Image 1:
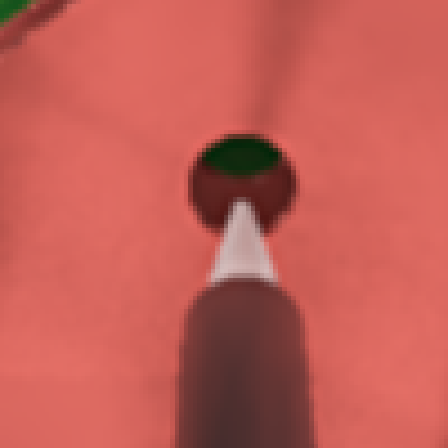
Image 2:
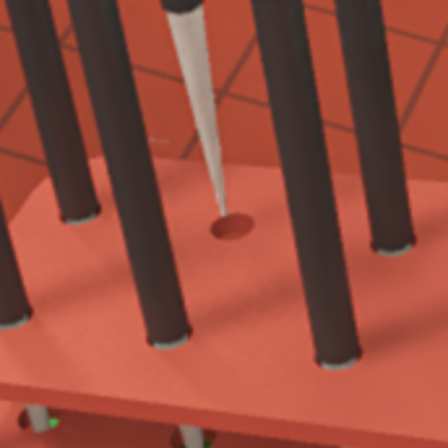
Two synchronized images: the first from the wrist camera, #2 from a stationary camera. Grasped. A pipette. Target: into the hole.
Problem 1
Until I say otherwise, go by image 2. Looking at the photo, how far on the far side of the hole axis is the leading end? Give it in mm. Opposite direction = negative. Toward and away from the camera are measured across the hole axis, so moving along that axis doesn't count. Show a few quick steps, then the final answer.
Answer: Leading end at [224, 213], hole at [232, 226]
Gap along the axis ≈ 3.7 mm
Pushed straight in, it lands at [227, 228]
Its miss has a component of 1.3 px toward the camera
Scale that way ≈ 2.95 px/mm
Offset = 1.3 / 2.95 = 0.4 mm
Final answer: -0.4
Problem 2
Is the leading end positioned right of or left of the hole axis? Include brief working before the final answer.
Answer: Leading end at [224, 213], hole at [232, 226]
Gap along the axis ≈ 3.7 mm
Pushed straight in, it lands at [227, 228]
Its miss has a component of 4.8 px left
Scale that way ≈ 5.06 px/mm
Offset = 4.8 / 5.06 = 0.9 mm
Final answer: Left
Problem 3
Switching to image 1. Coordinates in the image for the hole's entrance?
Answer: [242, 188]
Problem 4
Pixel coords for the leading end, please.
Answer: [242, 209]
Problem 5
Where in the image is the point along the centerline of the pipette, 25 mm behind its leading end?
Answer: [242, 268]
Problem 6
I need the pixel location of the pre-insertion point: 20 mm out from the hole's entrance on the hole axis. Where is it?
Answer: [242, 234]
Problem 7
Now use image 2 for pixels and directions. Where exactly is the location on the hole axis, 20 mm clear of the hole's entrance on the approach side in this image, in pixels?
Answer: [215, 143]
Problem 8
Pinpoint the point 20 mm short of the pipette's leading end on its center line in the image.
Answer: [208, 129]
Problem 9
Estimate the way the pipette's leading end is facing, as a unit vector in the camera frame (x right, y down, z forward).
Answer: [0.17, 0.80, 0.58]
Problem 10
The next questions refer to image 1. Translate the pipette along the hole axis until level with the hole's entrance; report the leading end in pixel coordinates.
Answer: [242, 200]
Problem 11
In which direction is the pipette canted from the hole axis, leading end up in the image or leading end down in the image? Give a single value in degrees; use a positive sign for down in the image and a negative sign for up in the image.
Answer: 0
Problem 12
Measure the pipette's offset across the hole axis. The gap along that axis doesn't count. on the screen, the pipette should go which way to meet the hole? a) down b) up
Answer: b
